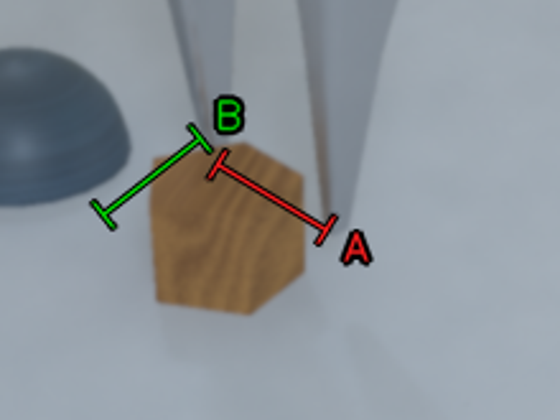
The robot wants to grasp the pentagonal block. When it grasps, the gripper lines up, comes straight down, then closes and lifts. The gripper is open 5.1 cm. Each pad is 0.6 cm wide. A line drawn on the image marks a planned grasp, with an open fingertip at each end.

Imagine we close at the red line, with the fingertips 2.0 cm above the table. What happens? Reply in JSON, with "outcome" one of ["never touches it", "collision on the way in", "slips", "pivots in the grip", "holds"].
{"outcome": "holds"}
